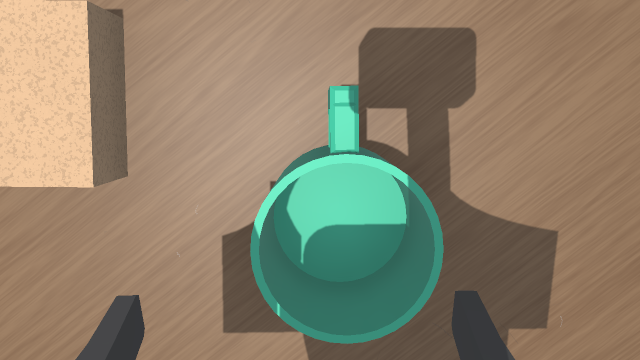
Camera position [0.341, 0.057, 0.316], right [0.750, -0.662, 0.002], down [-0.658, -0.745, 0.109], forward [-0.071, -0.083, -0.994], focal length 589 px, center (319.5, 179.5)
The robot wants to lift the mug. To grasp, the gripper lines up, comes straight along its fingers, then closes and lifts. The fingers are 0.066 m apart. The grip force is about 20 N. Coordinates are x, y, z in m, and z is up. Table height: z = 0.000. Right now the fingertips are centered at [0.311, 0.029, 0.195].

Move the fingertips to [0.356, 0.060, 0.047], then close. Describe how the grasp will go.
It's held firmly, and lifts cleanly.
